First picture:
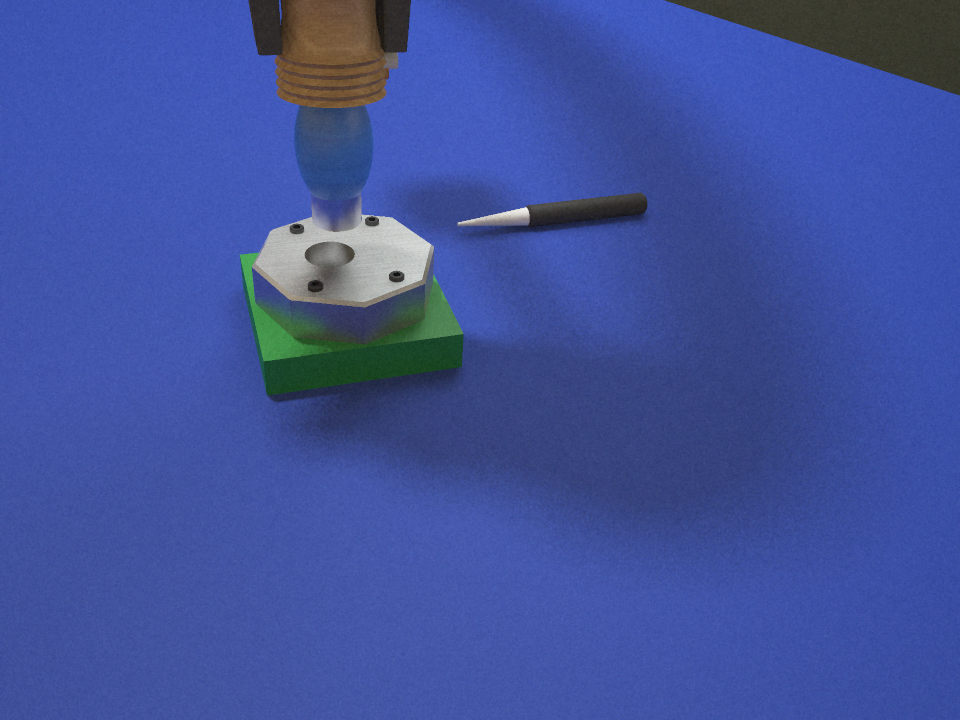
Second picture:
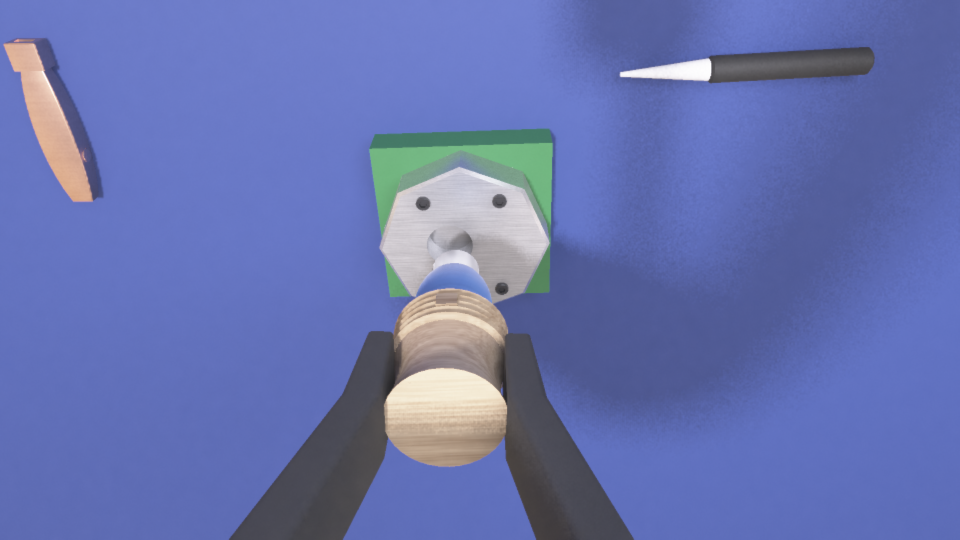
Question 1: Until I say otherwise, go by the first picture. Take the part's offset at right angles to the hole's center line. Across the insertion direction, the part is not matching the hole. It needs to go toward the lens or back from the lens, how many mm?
Back from the lens, 1.3 mm.

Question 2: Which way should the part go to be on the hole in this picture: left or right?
left

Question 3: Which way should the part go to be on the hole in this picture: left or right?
left

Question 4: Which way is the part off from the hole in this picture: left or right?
right

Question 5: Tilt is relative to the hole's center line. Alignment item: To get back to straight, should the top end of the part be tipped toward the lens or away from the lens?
The top end should be tipped 6° toward the lens.

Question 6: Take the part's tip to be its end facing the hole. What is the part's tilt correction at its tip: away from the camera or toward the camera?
The tip needs 6° away from the camera.
